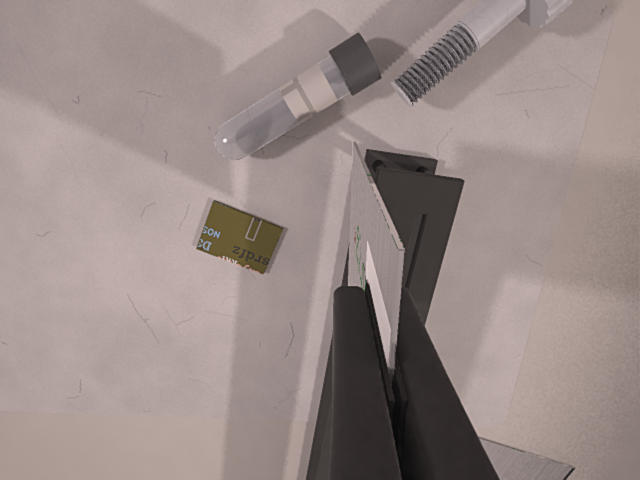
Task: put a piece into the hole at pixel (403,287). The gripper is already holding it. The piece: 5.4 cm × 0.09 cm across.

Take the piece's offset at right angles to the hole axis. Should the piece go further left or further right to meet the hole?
right

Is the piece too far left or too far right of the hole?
left

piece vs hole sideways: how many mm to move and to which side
10 mm, right

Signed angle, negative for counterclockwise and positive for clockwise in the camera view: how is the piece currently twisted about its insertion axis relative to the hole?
-8.0°

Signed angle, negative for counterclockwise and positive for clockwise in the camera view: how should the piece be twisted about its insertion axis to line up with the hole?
8.0°

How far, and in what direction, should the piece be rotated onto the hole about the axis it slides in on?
8.0 degrees clockwise

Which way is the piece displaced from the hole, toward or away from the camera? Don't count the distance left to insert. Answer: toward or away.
toward

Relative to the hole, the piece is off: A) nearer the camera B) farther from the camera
A

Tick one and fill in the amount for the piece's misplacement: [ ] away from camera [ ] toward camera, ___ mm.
Toward camera, 31 mm
